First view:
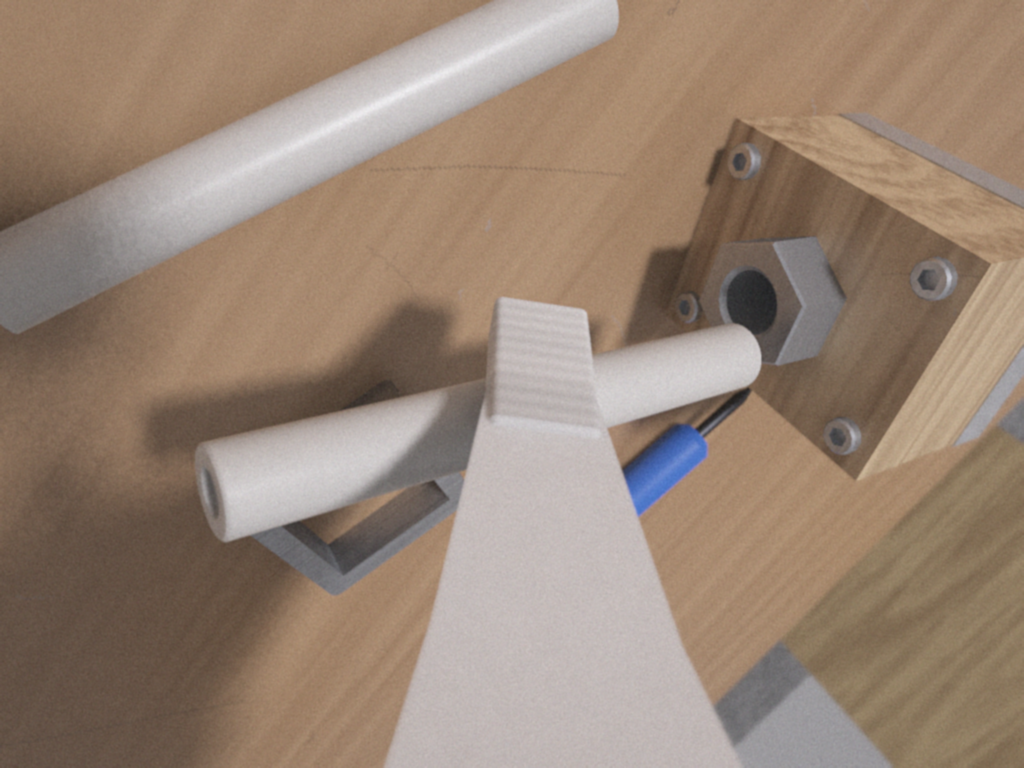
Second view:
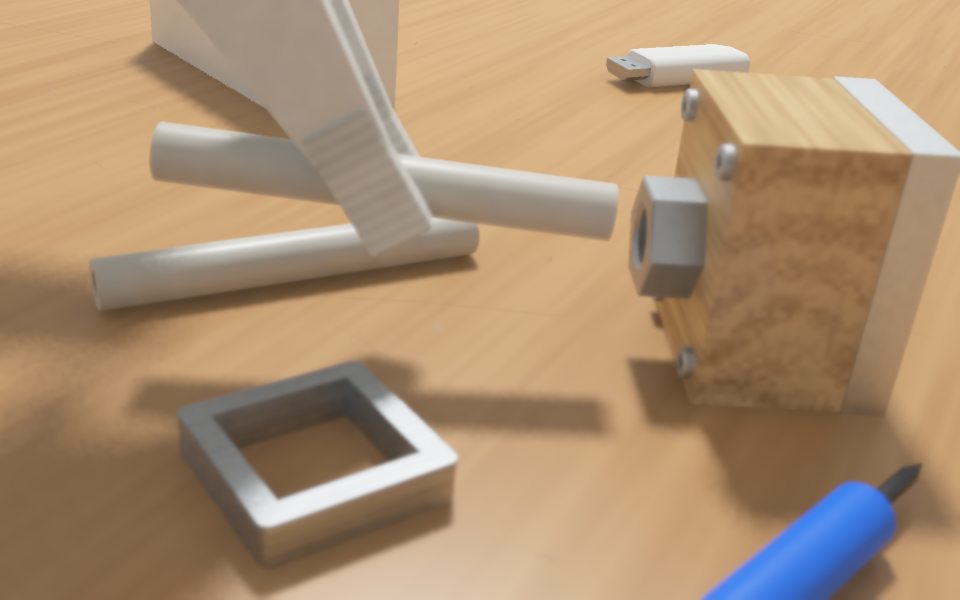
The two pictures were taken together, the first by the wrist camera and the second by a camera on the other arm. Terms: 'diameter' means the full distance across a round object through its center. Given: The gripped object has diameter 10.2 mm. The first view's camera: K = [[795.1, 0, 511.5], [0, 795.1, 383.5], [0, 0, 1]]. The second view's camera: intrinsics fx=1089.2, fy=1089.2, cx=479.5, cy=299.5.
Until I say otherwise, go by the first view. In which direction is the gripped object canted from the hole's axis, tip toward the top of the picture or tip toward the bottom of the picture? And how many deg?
up, 1 deg
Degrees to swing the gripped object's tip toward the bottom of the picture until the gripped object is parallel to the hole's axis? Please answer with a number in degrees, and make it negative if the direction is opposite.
1
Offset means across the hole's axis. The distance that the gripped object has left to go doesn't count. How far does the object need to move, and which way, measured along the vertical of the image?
7.7 mm toward the top
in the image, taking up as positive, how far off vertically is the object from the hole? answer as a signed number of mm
-7.7 mm
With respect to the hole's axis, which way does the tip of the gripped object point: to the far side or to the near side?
far side
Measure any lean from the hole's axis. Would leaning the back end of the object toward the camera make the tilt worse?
Yes
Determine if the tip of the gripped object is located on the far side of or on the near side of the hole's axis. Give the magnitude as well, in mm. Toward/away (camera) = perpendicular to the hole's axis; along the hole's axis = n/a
near side, 1.4 mm
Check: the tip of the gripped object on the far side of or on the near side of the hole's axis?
near side
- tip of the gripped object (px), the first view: (733, 355)
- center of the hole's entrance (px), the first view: (747, 303)
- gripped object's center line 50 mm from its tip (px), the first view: (466, 425)
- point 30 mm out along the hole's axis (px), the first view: (601, 330)
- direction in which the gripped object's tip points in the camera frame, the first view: [0.81, -0.19, 0.56]
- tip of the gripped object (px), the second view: (611, 212)
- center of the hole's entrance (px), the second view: (639, 235)
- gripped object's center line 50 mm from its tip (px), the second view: (332, 174)
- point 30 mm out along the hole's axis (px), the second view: (478, 226)
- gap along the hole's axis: 6.8 mm
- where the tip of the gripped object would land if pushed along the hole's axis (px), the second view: (649, 215)
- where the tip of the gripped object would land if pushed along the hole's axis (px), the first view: (763, 348)
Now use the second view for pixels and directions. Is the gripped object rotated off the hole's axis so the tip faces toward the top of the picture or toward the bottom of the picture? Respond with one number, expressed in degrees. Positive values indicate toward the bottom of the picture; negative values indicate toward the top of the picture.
4
